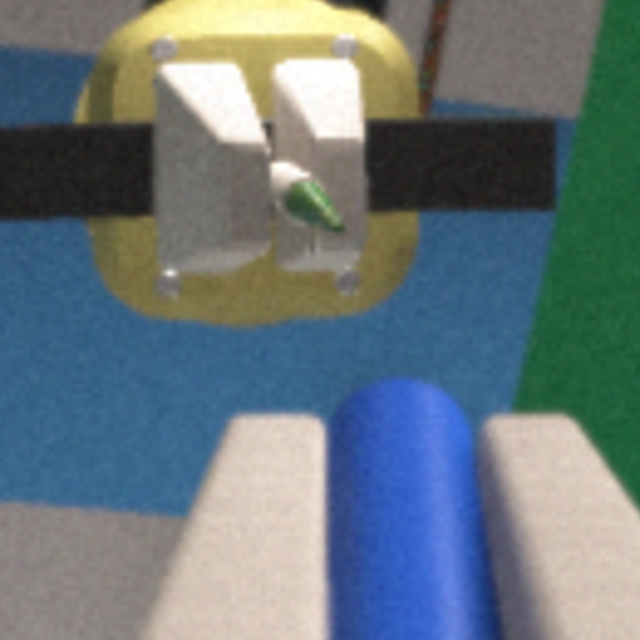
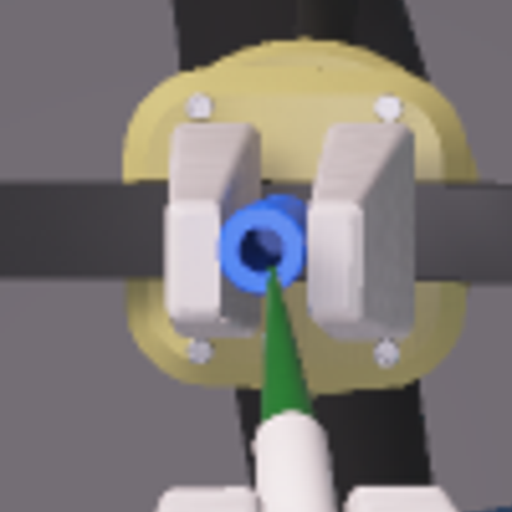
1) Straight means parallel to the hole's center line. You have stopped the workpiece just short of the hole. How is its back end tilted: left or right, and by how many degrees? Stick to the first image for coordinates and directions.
Left, 6°

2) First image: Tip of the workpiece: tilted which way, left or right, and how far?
6° to the right

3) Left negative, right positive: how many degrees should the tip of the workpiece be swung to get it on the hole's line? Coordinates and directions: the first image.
-6°

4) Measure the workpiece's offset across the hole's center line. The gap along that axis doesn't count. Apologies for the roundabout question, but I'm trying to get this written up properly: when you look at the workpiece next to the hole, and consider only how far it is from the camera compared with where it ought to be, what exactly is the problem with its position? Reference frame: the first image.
It's too close to the camera

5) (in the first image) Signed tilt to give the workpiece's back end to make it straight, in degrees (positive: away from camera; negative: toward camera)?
-15°

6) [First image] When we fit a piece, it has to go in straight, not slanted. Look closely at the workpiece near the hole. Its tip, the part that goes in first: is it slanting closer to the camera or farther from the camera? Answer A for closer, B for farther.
A

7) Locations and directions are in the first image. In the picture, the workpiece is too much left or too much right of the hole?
Too much left
